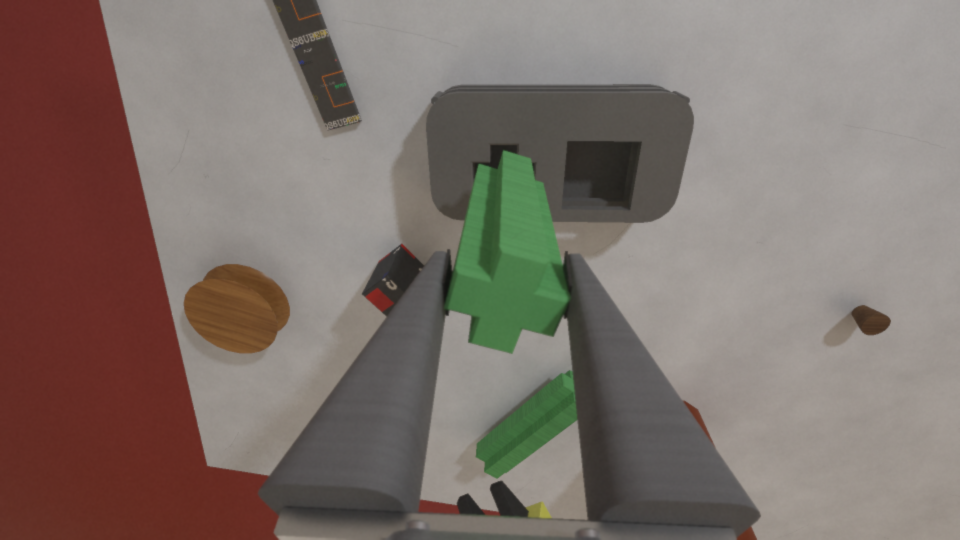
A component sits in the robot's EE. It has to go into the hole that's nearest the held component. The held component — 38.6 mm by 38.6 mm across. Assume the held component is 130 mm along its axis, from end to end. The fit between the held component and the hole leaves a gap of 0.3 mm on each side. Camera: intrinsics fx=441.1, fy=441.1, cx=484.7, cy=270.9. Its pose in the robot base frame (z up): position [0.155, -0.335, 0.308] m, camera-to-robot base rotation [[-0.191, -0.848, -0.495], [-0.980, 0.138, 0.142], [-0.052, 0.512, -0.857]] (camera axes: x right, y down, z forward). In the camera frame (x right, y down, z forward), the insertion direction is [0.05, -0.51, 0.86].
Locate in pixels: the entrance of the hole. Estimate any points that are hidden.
[503, 176]
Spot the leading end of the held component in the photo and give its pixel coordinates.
[507, 185]
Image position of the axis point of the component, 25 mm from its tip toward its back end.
[506, 199]
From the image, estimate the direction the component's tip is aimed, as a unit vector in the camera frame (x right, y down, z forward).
[0.04, -0.47, 0.88]
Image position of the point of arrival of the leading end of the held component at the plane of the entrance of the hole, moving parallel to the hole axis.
[507, 172]
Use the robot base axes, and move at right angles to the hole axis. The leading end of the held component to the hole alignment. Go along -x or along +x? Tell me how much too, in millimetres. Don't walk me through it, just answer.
-x, 2.2 mm
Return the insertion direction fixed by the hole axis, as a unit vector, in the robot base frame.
[0.00, 0.00, -1.00]
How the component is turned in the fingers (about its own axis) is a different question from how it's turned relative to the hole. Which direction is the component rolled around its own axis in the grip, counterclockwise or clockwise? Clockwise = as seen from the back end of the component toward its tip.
clockwise
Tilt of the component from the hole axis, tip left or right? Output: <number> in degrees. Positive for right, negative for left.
0
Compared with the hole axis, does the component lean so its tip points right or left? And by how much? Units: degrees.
0°
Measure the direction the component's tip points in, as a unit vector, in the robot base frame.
[-0.04, 0.02, -1.00]
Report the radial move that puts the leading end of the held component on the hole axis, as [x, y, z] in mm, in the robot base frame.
[-2.2, 3.1, 0.0]
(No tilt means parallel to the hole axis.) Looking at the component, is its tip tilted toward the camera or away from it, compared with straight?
away
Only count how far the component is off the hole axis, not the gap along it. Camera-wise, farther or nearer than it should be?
Nearer
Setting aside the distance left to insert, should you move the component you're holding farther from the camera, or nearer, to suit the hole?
Farther
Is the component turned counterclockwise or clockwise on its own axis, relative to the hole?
clockwise
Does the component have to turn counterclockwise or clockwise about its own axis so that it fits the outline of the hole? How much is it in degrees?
counterclockwise, 16°
